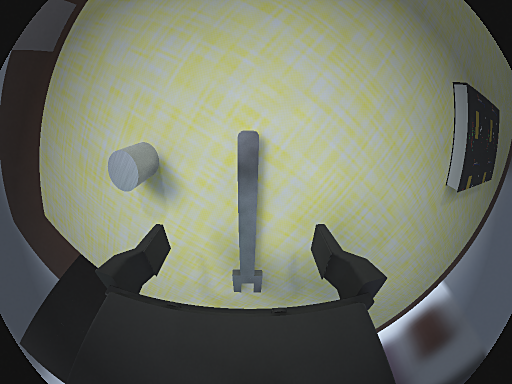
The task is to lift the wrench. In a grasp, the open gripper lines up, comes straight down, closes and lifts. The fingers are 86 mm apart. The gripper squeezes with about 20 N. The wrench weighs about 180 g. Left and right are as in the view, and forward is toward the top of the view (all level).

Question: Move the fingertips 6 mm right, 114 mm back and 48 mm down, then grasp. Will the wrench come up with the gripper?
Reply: Yes

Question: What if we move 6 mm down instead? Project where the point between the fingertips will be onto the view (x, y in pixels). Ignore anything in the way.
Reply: [237, 233]
